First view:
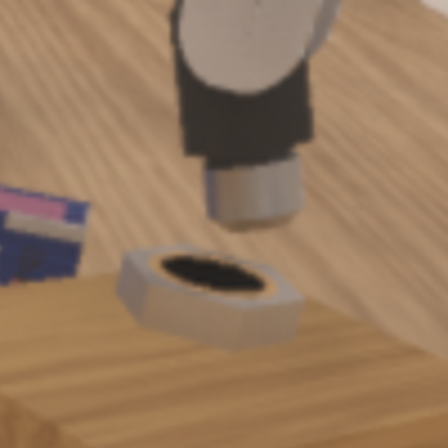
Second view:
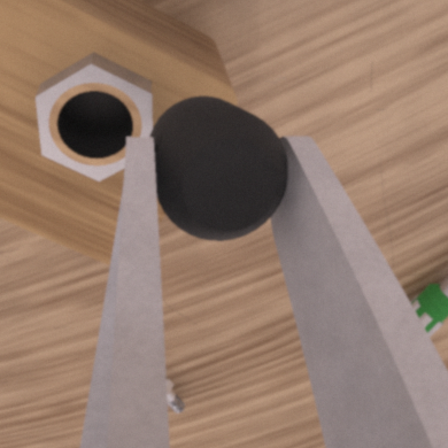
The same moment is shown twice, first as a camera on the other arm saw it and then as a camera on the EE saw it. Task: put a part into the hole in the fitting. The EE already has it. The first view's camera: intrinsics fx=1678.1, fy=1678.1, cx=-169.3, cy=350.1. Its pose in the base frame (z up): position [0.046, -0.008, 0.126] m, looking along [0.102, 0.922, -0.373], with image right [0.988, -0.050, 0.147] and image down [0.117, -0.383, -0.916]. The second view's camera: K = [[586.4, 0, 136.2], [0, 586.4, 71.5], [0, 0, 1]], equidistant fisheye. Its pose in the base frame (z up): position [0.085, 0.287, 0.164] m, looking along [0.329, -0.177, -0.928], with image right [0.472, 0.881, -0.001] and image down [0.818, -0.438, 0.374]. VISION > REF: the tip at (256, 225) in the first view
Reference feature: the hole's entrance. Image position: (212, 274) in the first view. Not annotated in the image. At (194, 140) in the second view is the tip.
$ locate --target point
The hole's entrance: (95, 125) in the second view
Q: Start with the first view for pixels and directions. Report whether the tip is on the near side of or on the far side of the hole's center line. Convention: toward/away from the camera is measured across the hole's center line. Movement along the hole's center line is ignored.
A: Far side
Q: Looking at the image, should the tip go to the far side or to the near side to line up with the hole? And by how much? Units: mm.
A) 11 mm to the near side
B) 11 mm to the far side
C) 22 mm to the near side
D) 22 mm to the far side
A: C
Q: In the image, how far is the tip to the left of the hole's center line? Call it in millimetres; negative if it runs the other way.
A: -5
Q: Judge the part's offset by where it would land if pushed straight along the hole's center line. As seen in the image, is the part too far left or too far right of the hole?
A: Too far right
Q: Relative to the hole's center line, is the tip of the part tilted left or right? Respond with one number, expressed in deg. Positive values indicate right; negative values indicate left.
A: 19
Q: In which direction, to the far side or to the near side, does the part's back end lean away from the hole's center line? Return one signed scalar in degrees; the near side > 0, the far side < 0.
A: -5
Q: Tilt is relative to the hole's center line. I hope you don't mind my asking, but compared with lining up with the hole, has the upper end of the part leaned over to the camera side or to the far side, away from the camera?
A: Far side
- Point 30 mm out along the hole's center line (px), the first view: (256, 98)
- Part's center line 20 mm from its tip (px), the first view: (245, 111)
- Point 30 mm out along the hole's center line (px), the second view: (84, 199)
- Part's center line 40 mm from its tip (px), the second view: (224, 178)
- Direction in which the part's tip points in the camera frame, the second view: [-0.02, -0.04, 1.00]
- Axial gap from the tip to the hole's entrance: 4 mm
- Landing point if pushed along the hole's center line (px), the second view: (192, 132)
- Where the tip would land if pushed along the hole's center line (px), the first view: (251, 246)
